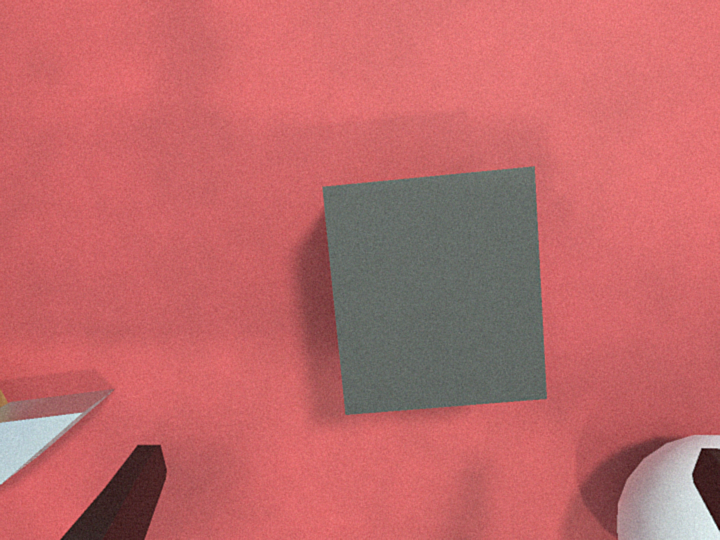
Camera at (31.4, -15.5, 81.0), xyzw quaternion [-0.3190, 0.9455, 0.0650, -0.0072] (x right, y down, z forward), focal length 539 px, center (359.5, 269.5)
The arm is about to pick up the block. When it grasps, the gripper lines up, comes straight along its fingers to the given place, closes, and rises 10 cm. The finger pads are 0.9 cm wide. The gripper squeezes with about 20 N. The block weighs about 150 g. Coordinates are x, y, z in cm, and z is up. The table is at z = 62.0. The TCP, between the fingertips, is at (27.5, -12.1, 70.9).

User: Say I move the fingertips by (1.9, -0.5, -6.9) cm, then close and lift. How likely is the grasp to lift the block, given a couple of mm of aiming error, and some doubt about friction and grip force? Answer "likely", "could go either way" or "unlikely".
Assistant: likely

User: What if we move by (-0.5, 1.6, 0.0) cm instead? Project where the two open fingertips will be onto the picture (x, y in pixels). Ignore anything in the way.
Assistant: (142, 530) and (663, 535)
